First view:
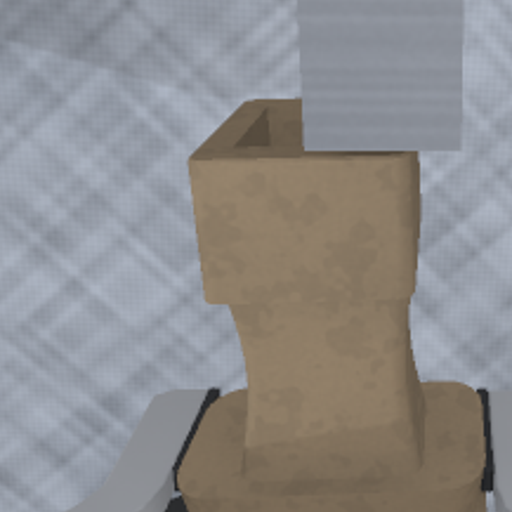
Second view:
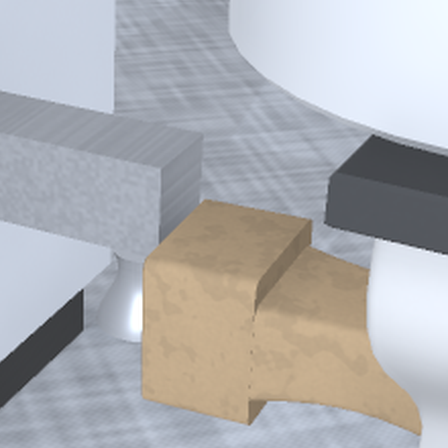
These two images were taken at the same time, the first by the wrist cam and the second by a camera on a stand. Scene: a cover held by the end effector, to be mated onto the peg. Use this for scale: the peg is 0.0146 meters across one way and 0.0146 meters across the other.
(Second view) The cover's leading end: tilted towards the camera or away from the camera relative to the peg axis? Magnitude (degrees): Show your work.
Leading end at x=173, y=297
20 mm back along its center line: x=302, y=326
If it were straight, that would be at x=300, y=330
The difference has a component of 0.8 px away from the camera
At about 1.96 px/mm, that's 0.8 / 1.96 = 0.4 mm
Its rear end leans asin(0.4 / 20) = 1° that way, so its leading end points towards the camera
Answer: 1 degree towards
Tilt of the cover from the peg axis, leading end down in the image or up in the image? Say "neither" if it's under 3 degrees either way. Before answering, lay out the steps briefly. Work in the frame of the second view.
Leading end at x=173, y=297
20 mm back along its center line: x=302, y=326
If it were straight, that would be at x=300, y=330
The difference has a component of 4.4 px up in the image
At about 7.04 px/mm, that's 4.4 / 7.04 = 0.6 mm
Its rear end leans asin(0.6 / 20) = 2° that way, so its leading end points down in the image
Answer: neither
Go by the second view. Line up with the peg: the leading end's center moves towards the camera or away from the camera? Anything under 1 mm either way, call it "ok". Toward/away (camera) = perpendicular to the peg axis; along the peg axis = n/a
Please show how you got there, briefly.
The second view: leading end at x=173, y=297, peg at x=180, y=196
The first view: leading end at x=316, y=123, peg at x=389, y=125
Let g be the gap along the axis, d the offset away from the second view's camera, and s the offset downward in the second view
s ≈ 14.8 mm
In the second view it looks 2.4 mm out along the axis: 0.93 g + 0.37 d - 0.01 s = 2.4
In the first view it looks -8.7 mm across the axis (right is positive): 0.91 d - 0.41 s = -8.7
Solving: g = 3.9 mm, d = -2.9 mm
Answer: away
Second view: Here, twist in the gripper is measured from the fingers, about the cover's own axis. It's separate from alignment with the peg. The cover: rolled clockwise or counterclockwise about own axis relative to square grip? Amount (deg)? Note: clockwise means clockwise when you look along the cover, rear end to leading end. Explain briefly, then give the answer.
Across its leading end, its midline runs from x=172, y=365 to x=175, y=225
Square in the fingers, that would run from x=172, y=365 to x=175, y=225
So it's rolled about 0°
Answer: 0 degrees
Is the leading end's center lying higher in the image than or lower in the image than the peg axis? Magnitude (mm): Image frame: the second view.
14.8 mm lower
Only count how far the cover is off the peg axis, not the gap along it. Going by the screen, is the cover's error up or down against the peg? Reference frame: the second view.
The error is down on the screen.
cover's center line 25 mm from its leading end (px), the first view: x=329, y=309
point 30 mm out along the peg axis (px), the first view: x=392, y=373
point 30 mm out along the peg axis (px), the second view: x=373, y=240
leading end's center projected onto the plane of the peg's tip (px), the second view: x=150, y=291
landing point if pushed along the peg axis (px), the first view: x=314, y=92
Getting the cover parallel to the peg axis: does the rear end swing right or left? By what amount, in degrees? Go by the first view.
2 degrees left
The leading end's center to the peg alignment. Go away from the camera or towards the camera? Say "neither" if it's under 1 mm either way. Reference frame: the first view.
towards
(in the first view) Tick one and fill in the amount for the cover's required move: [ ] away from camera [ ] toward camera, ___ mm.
Toward camera, 12.8 mm
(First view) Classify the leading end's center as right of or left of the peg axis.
left
